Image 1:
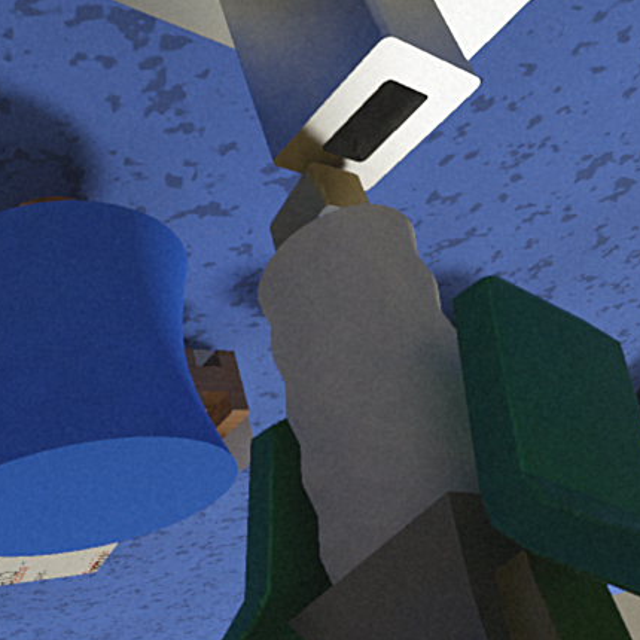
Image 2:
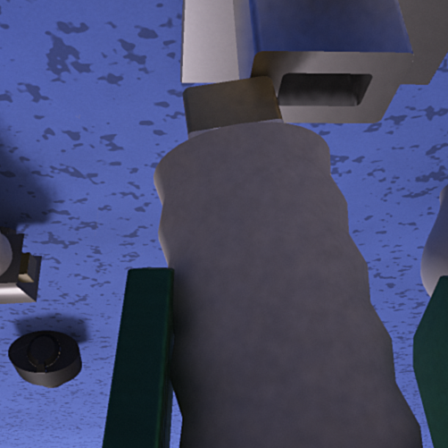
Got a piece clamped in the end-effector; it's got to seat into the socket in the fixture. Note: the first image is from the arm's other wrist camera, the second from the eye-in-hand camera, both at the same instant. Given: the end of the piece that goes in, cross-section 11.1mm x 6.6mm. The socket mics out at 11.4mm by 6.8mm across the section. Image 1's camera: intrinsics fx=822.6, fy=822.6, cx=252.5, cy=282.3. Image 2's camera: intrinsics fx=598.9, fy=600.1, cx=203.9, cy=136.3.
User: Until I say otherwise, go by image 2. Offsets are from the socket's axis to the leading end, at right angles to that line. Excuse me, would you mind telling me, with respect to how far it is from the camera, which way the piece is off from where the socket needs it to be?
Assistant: Too near the camera
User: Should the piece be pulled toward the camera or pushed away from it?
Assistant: pushed
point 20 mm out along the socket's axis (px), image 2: [348, 236]
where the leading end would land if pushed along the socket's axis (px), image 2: [227, 92]
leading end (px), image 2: [227, 98]
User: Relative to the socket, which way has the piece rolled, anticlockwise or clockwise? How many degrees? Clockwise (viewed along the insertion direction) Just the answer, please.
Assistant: 8 degrees anticlockwise
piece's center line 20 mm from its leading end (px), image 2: [255, 236]
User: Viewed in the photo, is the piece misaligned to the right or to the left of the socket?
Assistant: Left
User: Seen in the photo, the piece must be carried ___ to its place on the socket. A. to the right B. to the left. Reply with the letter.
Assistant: A
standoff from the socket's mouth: 1.0 mm
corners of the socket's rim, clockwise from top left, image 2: [283, 72], [374, 73], [359, 106], [274, 105]
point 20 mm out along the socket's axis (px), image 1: [440, 274]
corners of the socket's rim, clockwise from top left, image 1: [387, 76], [432, 96], [362, 164], [318, 149]
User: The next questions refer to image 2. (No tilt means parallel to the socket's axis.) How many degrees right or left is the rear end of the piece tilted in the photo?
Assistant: 6° right.
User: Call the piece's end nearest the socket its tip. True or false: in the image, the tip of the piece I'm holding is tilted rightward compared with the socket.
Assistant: False
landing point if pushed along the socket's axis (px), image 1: [310, 194]
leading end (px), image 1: [312, 200]
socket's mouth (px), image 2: [322, 90]
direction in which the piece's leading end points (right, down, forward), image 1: [-0.18, -0.75, 0.64]
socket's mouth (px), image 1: [374, 123]
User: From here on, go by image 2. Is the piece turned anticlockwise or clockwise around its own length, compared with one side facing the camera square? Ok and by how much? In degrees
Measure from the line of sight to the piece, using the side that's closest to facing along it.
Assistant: 4 degrees clockwise
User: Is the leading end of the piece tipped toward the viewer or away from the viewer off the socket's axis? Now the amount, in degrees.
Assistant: 6 degrees away
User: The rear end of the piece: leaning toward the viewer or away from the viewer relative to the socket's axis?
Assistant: toward
